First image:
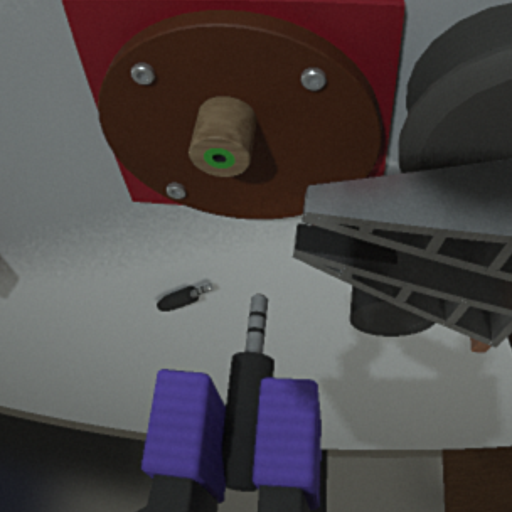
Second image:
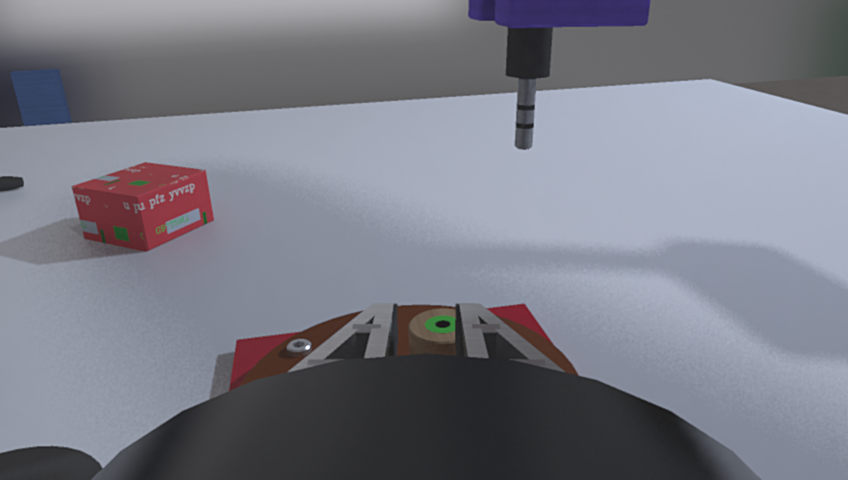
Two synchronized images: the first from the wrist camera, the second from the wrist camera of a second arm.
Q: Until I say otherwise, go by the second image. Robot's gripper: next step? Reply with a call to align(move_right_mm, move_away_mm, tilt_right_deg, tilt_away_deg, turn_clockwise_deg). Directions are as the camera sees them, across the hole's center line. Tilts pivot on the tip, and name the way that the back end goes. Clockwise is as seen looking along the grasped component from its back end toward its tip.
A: align(-17.7, 12.9, -2, -1, 0)
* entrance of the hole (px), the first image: (219, 158)
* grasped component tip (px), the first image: (260, 296)
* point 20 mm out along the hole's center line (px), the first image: (207, 220)
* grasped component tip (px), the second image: (523, 148)
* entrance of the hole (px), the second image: (442, 324)
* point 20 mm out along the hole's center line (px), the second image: (440, 248)
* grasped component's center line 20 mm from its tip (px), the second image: (529, 42)
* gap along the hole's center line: 47 mm
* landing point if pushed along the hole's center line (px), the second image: (519, 353)
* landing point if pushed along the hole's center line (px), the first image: (279, 125)
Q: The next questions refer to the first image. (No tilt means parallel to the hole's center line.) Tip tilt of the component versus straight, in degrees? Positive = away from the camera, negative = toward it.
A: +2.2°
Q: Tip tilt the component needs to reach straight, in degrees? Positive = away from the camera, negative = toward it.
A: -2.2°
